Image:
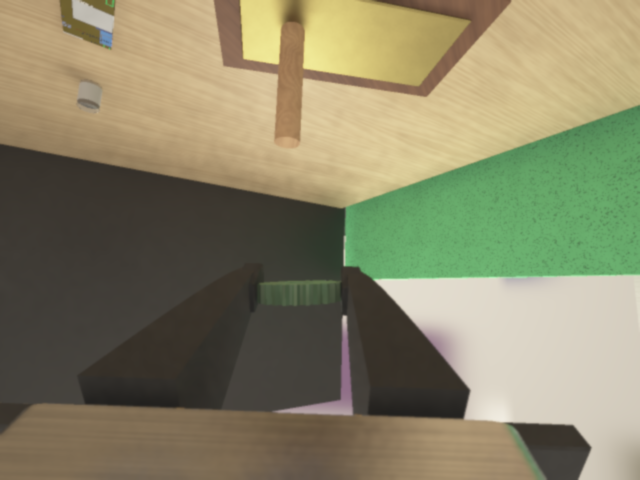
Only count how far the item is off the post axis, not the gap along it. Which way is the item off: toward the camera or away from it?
Away from the camera, 5 mm.

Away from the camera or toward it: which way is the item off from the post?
away

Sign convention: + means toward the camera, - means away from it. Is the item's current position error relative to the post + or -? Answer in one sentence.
The error is -.

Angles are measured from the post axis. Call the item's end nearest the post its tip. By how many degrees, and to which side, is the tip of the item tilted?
3° to the left

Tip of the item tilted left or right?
Left

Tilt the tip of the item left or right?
Right

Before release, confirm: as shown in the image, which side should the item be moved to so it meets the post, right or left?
Left

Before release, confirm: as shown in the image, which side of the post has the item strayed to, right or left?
Right

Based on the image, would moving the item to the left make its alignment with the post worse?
No

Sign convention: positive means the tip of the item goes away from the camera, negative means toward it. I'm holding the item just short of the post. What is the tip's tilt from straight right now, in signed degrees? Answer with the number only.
-4

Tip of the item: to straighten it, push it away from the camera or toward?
Away
